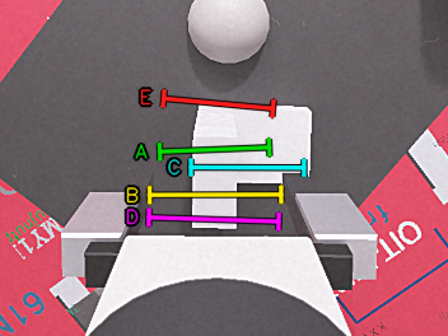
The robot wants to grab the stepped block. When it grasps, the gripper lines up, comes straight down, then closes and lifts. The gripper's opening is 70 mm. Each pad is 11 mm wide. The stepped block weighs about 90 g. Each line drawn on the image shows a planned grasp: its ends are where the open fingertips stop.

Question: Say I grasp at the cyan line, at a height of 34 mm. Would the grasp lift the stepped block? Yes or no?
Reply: Yes
